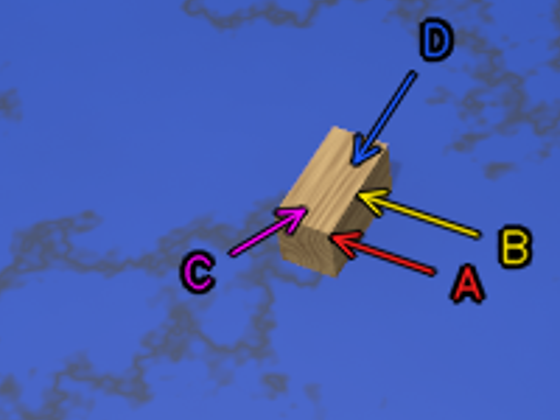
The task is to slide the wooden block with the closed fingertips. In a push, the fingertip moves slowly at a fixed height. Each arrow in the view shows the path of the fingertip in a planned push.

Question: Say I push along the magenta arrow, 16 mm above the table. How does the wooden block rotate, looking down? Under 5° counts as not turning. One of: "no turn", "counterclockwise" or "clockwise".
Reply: no turn

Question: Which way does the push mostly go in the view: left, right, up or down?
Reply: right
